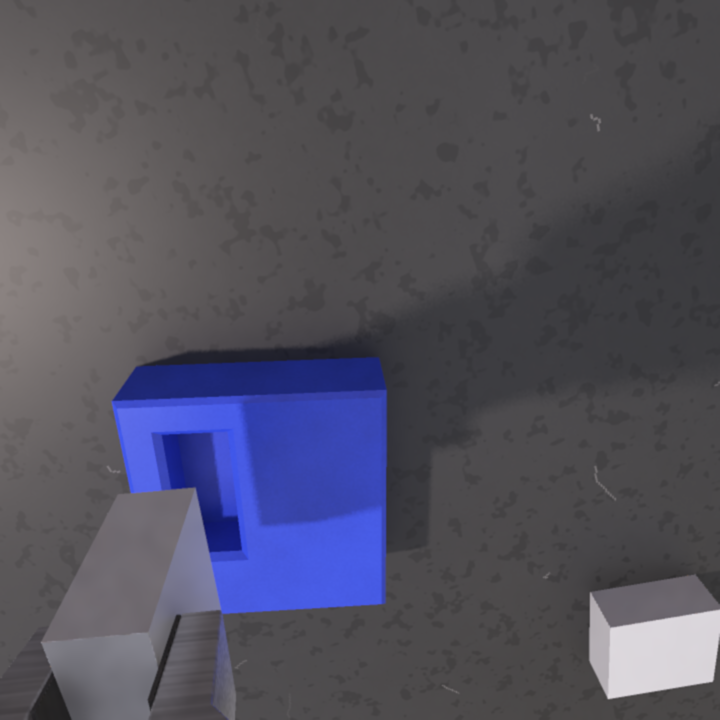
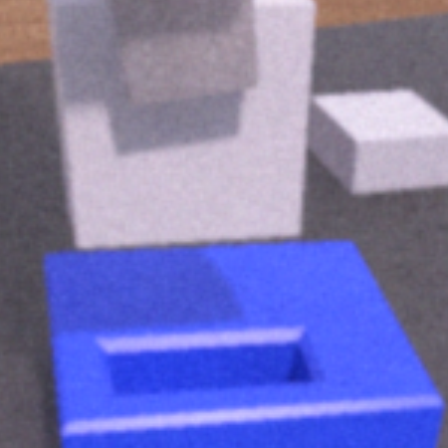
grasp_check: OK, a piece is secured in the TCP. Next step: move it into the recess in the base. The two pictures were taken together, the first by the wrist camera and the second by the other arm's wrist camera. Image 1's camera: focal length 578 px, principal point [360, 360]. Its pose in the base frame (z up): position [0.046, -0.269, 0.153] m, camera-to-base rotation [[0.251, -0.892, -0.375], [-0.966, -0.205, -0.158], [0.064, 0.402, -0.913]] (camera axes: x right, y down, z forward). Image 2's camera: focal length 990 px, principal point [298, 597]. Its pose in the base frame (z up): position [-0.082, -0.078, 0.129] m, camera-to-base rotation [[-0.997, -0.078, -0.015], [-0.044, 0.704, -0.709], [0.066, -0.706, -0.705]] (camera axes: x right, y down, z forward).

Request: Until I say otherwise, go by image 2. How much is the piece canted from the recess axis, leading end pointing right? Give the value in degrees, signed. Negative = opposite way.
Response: 0
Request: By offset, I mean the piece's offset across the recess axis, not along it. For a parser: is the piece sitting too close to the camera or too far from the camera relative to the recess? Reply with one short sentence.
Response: It is too close to the camera.
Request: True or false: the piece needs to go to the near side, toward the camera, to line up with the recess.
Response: False
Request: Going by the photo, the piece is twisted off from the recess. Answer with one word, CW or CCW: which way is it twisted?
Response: CCW
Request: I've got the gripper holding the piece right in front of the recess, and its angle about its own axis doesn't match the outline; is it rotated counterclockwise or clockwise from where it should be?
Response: It's rotated 3° counterclockwise from where it should be.
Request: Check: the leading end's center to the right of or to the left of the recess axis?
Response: Left
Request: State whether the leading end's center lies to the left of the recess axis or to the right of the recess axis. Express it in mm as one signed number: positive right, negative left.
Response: -5.3
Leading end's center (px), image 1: [174, 562]
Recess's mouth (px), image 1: [202, 499]
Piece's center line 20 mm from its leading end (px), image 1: [151, 633]
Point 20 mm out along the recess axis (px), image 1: [188, 549]
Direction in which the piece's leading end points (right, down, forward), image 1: [-0.06, -0.40, 0.91]
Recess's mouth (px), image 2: [210, 360]
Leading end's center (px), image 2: [182, 221]
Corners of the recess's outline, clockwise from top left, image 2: [106, 343], [297, 332], [316, 377], [114, 390]
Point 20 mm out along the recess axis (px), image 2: [210, 271]
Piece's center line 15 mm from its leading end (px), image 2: [181, 138]
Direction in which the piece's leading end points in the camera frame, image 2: [-0.07, 0.71, 0.71]
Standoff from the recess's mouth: 30.4 mm
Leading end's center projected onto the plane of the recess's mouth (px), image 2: [185, 362]
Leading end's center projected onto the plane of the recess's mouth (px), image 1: [199, 484]
